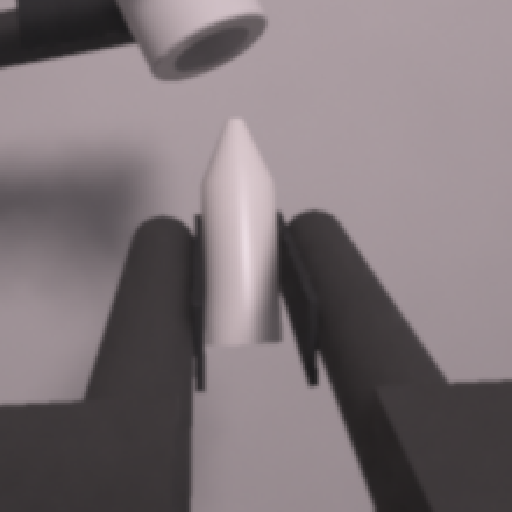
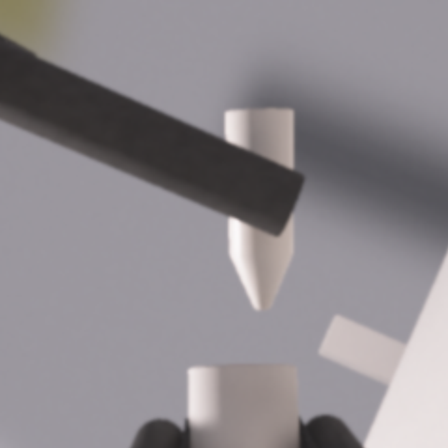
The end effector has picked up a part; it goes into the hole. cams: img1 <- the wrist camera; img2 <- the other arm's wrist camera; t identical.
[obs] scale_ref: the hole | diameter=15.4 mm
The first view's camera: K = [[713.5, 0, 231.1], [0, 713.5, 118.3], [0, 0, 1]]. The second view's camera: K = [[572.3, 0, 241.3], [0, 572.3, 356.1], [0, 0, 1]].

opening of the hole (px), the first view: [211, 49]
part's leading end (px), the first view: [234, 120]
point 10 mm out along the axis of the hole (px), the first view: [235, 96]
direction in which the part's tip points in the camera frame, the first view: [-0.04, -0.96, 0.27]
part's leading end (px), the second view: [262, 308]
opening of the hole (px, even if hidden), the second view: [242, 367]
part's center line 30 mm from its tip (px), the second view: [260, 163]
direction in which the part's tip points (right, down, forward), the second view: [0.03, 0.95, 0.31]
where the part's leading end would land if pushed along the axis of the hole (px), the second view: [264, 366]
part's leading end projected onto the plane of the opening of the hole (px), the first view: [204, 61]
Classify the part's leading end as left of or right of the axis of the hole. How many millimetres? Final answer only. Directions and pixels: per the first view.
left, 2 mm
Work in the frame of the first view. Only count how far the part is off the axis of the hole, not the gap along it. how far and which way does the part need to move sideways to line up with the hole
2 mm right
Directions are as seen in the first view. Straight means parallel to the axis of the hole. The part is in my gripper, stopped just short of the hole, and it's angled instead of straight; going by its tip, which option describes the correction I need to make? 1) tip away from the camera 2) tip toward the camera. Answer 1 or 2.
2
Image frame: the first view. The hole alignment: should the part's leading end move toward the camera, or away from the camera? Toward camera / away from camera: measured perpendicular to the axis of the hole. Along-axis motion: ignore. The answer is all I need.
toward
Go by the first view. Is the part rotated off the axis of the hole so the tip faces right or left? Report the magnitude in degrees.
right, 23°
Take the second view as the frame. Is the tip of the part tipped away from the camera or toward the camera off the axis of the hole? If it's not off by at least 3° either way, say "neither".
away
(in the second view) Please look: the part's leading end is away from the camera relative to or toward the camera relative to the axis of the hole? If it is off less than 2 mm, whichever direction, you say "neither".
neither
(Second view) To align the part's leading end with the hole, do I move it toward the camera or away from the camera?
away
